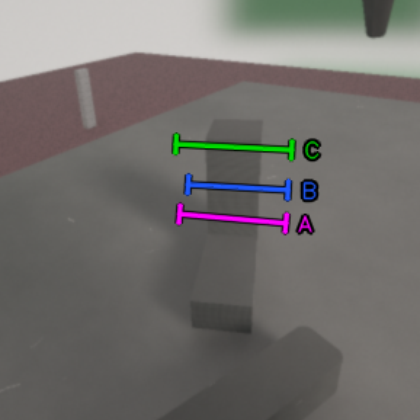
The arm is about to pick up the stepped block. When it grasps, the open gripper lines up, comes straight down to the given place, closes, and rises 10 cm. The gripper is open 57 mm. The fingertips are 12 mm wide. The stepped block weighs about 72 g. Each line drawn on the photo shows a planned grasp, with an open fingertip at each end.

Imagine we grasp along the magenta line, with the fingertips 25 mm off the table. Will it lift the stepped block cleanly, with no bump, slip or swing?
Yes.
